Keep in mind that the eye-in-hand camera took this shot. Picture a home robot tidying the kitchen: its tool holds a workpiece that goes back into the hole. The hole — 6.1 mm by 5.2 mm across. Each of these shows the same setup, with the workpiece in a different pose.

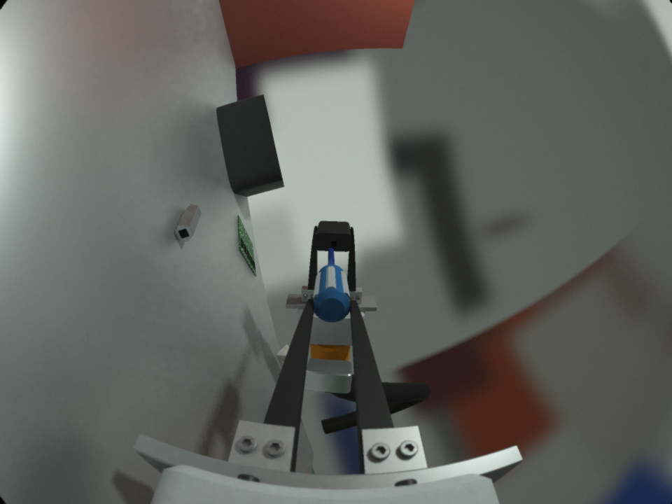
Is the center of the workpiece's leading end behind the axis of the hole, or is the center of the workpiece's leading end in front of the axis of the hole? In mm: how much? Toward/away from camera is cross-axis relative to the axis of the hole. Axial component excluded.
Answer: 5.7 mm behind
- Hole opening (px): [334, 244]
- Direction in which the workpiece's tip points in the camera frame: [-0.03, -0.25, 0.97]
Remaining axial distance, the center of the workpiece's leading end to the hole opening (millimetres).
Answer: Can't tell exactly from this far: probably 0 to 23 mm. A closer look would help.

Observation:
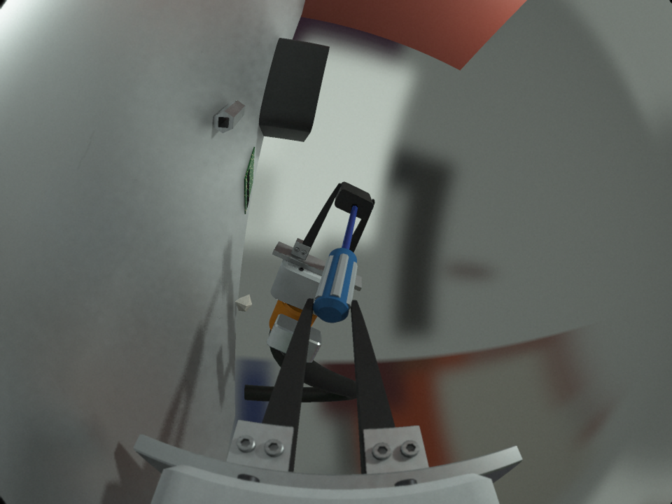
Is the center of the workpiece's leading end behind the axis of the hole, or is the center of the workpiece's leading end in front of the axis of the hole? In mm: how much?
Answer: 0.1 mm in front
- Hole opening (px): [354, 206]
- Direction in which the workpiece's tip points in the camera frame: [0.15, -0.57, 0.81]
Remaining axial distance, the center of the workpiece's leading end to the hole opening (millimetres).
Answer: Can't tell exactly from this far: probably 1 to 25 mm. A closer look would help.

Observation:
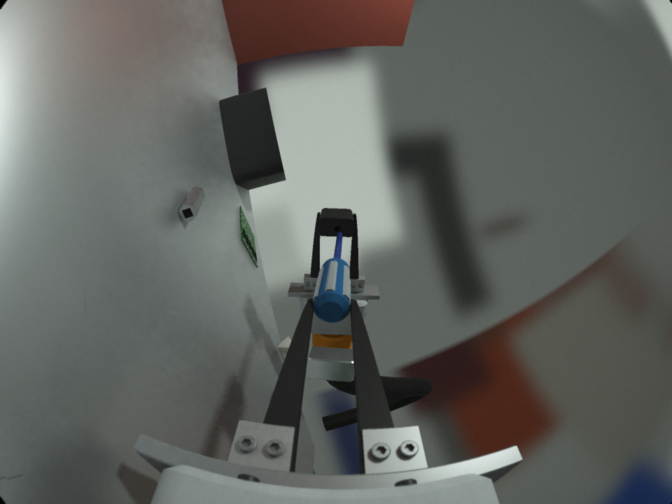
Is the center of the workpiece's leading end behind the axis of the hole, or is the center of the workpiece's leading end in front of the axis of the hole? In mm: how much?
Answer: 3.3 mm behind
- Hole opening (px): [337, 229]
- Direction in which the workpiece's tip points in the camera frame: [0.04, -0.37, 0.93]
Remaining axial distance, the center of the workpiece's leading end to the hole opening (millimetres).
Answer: Can't tell exactly from this far: probably 2 to 27 mm. A closer look would help.

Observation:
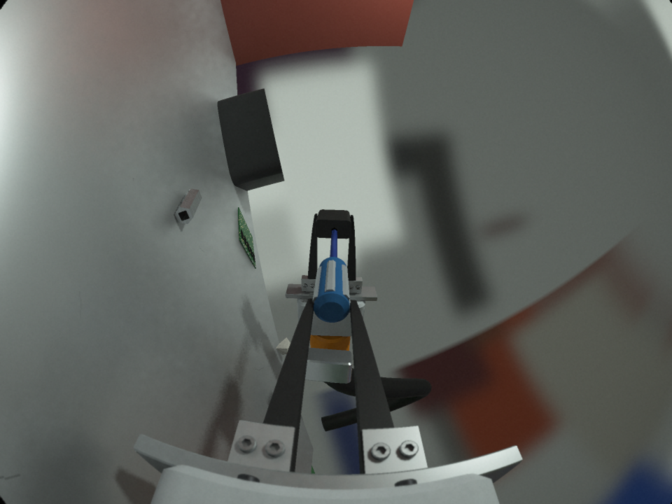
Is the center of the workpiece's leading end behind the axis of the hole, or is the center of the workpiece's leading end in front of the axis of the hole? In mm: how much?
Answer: 0.0 mm
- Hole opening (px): [334, 230]
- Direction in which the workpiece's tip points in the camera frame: [0.00, -0.39, 0.92]
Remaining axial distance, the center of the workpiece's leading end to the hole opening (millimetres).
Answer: Can't tell exactly from this far: probably 1 to 26 mm. A closer look would help.

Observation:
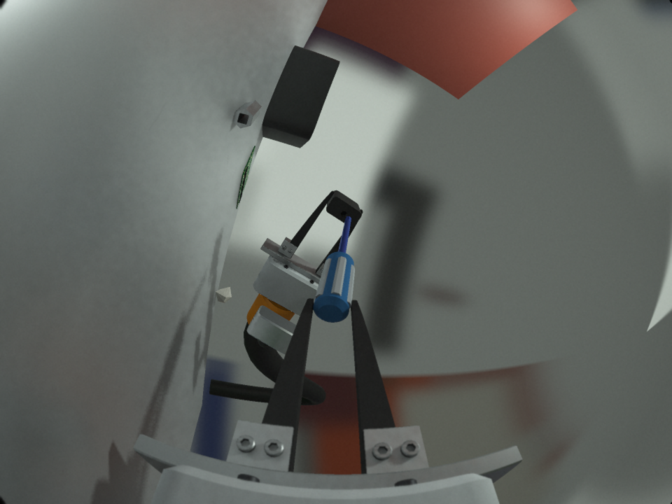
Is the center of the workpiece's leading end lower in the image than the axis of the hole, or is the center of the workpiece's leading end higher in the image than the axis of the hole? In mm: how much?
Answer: 1.0 mm higher
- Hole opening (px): [344, 214]
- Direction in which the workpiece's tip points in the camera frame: [0.11, -0.50, 0.86]
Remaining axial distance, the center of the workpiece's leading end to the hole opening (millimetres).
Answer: Can't tell exactly when looking along the axis: probably 16 to 42 mm. A side view would settle it.

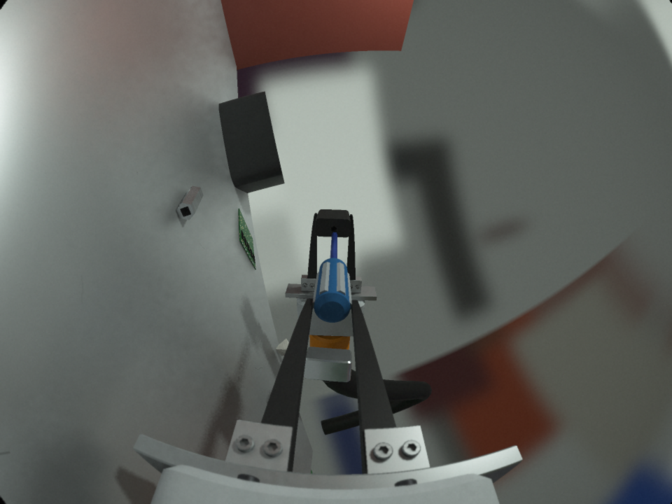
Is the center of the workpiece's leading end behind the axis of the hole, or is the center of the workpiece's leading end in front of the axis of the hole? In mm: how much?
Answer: 2.9 mm behind
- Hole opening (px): [334, 229]
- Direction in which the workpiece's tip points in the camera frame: [0.00, -0.37, 0.93]
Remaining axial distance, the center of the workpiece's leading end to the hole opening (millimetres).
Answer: Can't tell exactly from this far: probably 4 to 29 mm. A closer look would help.

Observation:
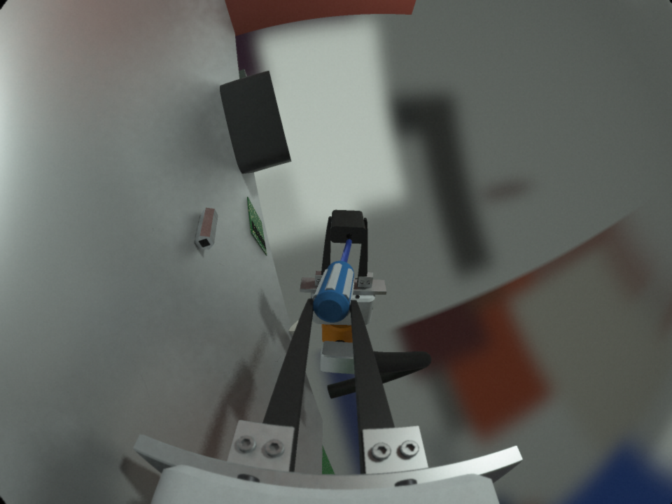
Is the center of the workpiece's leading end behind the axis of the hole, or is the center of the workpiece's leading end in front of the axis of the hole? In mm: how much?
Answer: 0.0 mm
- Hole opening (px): [349, 236]
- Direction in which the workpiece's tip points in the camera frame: [0.12, -0.32, 0.94]
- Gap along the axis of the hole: 9.7 mm

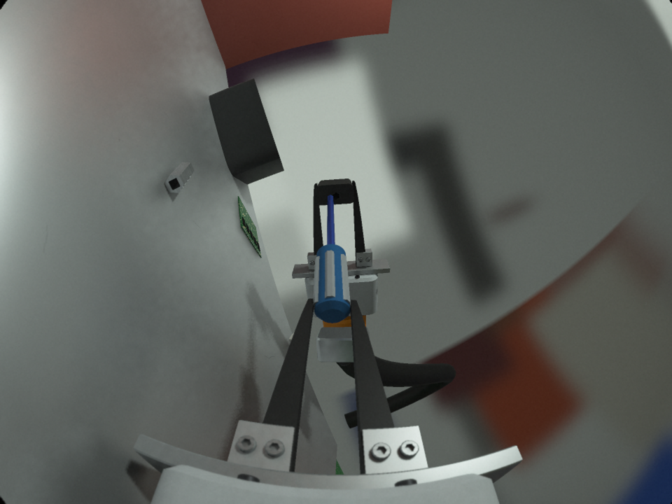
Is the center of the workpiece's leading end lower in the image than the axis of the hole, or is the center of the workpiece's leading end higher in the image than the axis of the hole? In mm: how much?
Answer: 0.0 mm
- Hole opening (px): [336, 196]
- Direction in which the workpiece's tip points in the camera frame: [-0.03, -0.65, 0.76]
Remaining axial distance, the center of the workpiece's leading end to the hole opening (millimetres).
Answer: Can't tell exactly when looking along the axis: probably 2 to 26 mm. A side view would settle it.
